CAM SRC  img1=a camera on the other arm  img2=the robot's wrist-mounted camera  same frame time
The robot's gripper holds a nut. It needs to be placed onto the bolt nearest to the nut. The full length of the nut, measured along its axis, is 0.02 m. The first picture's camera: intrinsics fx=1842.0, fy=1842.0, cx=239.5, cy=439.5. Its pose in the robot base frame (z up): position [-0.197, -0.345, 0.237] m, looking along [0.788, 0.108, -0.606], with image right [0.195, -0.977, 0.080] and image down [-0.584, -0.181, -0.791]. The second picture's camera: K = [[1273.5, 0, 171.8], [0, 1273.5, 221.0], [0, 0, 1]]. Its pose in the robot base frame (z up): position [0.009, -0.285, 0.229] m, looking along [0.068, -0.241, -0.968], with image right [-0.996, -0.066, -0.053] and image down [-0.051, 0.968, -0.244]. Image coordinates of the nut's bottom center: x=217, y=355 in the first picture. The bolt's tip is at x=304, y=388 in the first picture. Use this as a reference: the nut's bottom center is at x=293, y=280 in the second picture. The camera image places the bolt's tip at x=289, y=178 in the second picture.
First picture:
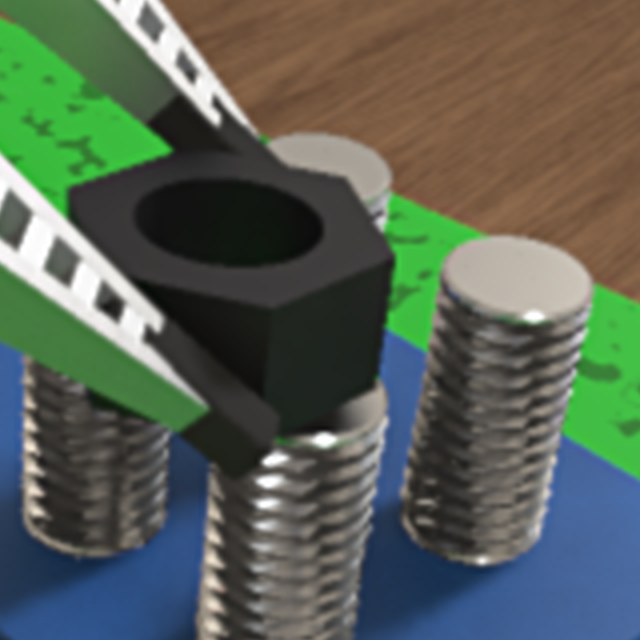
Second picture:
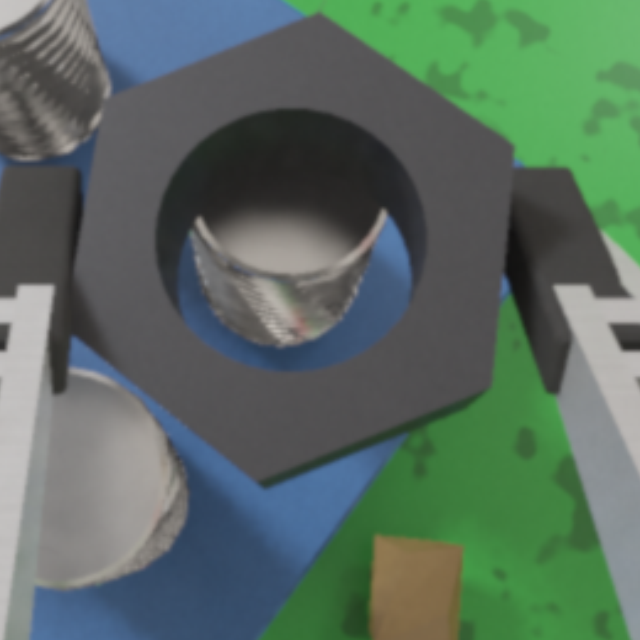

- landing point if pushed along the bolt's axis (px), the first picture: x=215, y=375
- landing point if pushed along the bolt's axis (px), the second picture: x=292, y=286
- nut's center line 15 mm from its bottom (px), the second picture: x=290, y=249
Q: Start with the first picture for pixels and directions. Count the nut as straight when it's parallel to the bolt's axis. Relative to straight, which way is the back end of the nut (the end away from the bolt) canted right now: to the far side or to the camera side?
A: Far side
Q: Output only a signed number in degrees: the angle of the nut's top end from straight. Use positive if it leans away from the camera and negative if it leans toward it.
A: 3
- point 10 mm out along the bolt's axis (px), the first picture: x=311, y=327
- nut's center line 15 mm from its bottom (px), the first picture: x=225, y=257
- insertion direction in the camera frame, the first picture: [-0.08, 0.79, 0.61]
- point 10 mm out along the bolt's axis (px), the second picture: x=292, y=151
